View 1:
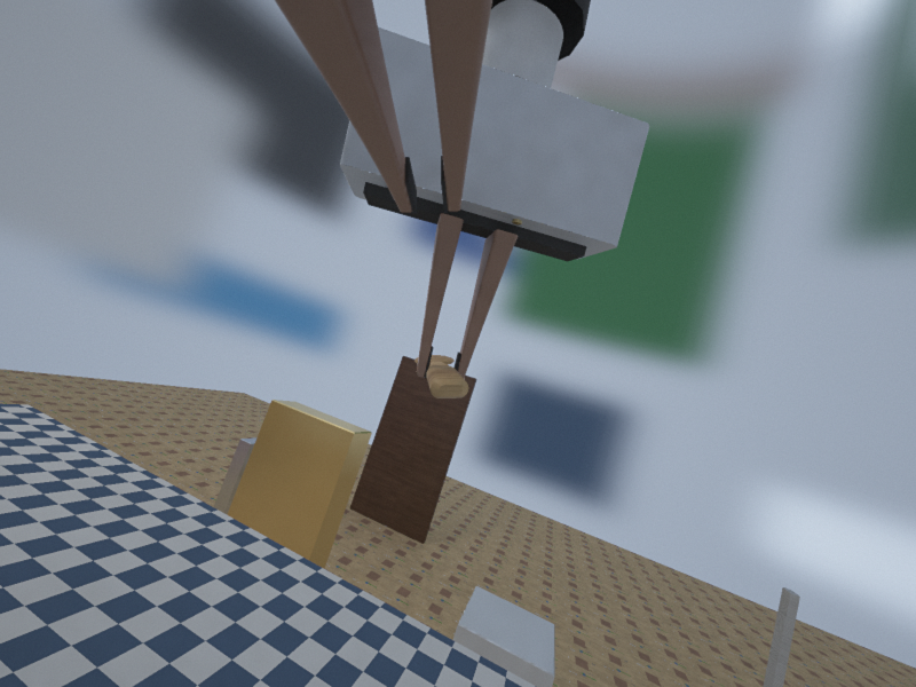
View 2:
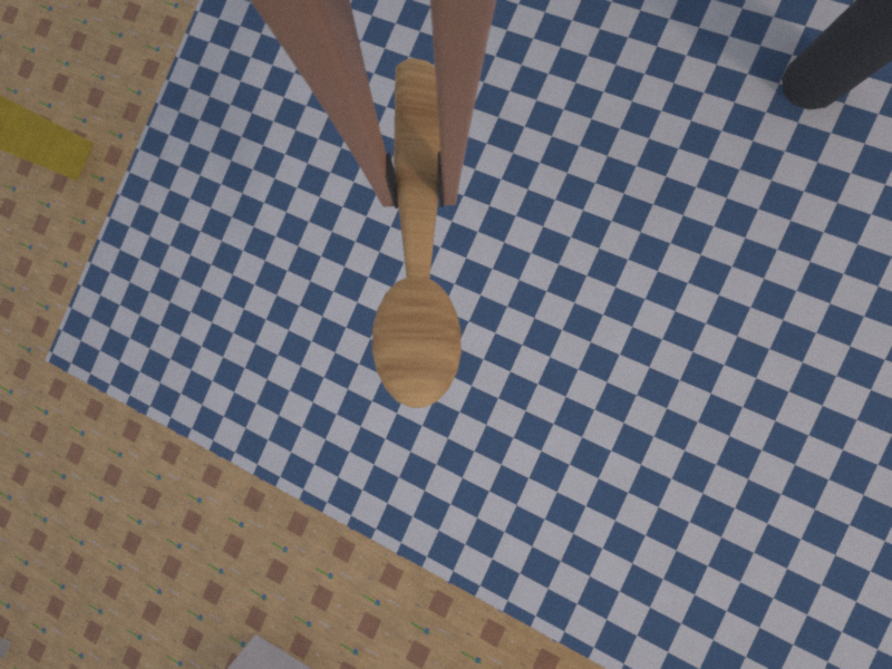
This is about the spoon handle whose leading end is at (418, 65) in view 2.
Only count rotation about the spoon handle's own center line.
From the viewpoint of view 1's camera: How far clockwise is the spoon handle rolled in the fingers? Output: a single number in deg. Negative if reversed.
-14

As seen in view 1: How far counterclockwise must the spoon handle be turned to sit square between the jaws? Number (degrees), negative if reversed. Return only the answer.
-14

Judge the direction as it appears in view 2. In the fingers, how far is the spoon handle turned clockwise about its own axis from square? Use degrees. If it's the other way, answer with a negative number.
14

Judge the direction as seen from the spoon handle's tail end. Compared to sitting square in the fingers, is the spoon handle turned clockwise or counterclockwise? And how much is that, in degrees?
14° clockwise
